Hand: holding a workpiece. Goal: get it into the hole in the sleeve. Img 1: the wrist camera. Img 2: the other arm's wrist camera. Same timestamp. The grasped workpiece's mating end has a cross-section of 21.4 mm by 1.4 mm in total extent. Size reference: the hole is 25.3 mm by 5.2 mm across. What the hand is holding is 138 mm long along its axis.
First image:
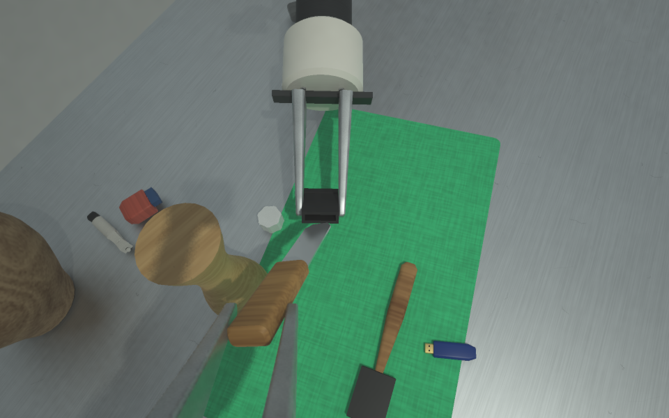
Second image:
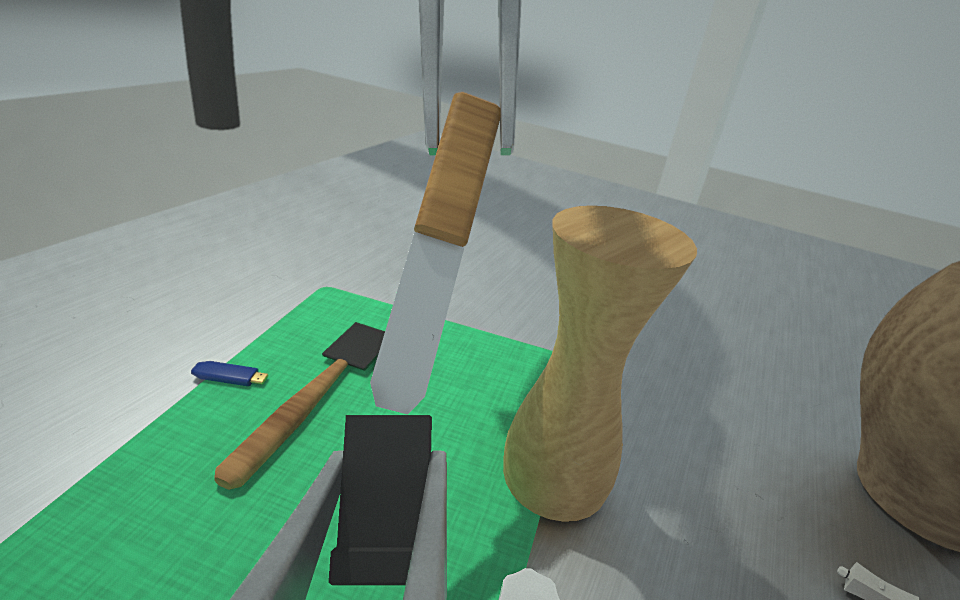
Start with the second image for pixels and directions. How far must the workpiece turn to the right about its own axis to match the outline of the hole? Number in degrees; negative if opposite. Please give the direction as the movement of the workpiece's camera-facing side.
-14
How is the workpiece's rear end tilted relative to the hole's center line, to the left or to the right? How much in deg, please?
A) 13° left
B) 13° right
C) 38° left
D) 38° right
B
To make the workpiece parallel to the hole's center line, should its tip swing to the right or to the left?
Right
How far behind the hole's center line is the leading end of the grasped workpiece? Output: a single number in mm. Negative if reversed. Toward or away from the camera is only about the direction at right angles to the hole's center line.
4.4
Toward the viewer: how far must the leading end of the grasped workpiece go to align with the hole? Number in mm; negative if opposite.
4.4
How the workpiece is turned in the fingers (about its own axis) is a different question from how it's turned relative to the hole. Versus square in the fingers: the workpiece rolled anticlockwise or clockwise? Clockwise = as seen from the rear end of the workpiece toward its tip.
Anticlockwise
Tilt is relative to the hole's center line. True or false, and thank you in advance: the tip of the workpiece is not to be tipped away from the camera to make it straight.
True
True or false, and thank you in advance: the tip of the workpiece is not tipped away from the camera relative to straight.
False
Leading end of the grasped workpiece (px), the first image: (320,223)
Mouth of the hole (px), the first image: (320,217)
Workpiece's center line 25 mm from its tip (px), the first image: (312,236)
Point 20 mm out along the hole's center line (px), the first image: (319,228)
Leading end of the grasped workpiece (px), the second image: (391,410)
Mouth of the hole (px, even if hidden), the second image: (389,415)
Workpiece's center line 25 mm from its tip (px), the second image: (409,346)
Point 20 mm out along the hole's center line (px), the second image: (392,362)
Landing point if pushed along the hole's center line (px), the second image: (391,416)
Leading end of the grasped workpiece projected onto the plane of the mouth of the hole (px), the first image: (320,222)
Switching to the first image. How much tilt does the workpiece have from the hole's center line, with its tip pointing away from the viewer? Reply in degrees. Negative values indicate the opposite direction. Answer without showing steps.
0
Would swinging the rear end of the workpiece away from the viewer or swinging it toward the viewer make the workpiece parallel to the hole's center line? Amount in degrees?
0°
